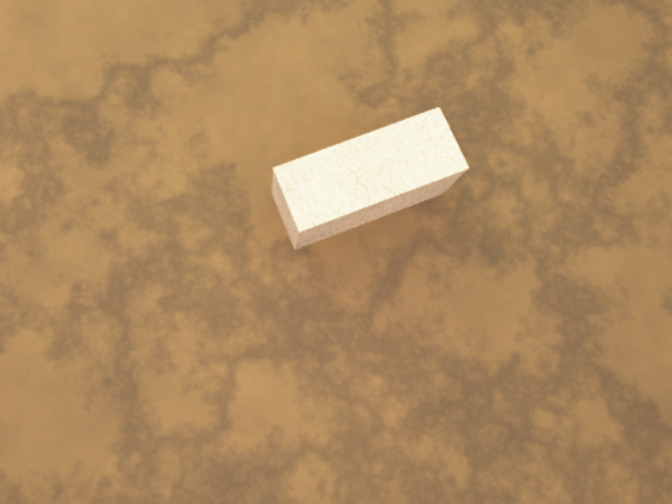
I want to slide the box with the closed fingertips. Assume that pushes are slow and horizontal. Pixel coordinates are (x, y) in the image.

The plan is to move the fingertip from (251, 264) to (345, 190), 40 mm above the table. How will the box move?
It slides along with almost no turn.

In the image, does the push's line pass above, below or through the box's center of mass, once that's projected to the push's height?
Through it

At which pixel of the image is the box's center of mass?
(363, 181)
